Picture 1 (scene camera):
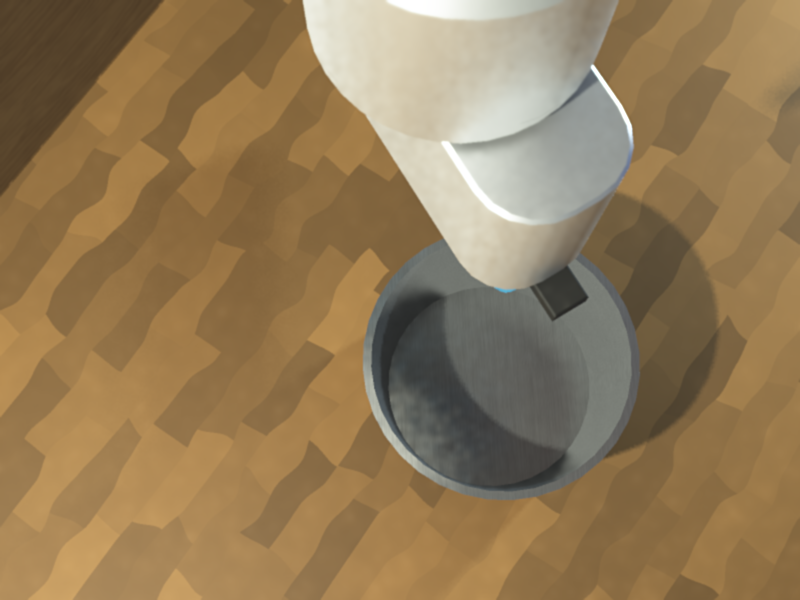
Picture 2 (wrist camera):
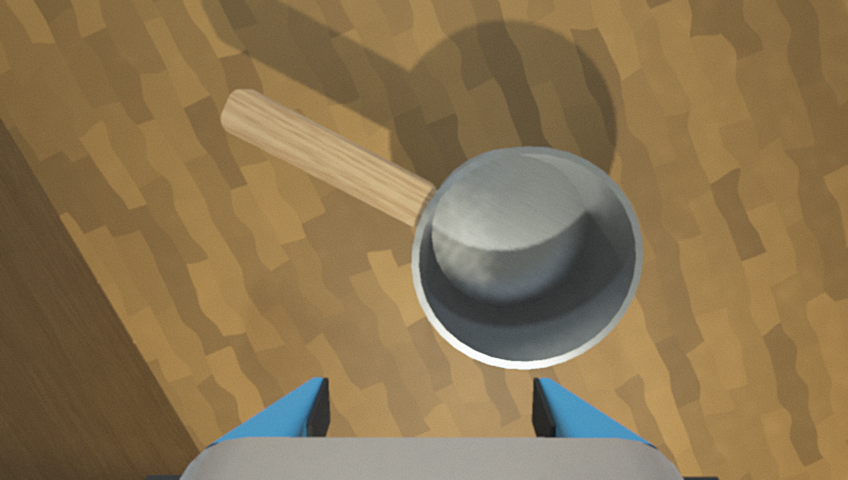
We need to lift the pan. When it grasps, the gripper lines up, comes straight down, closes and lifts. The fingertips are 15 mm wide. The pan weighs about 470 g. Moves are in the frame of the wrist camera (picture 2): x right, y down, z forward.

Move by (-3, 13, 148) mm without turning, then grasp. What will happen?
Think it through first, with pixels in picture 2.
Open fingertips: (367, 351) and (477, 351)
Their height above the table: 50 mm
Way in: a finger hits the pan at (480, 359).
Answer: A finger hits the pan on the way in.

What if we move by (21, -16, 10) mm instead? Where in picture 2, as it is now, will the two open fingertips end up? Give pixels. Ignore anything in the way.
(402, 340) and (593, 340)

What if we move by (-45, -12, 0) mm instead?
(182, 358) and (383, 358)

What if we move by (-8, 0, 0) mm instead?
(304, 399) and (506, 399)

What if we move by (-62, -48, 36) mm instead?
(174, 239) and (342, 239)

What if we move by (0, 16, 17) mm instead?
(338, 432) and (522, 433)

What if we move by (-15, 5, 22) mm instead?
(295, 395) and (474, 395)
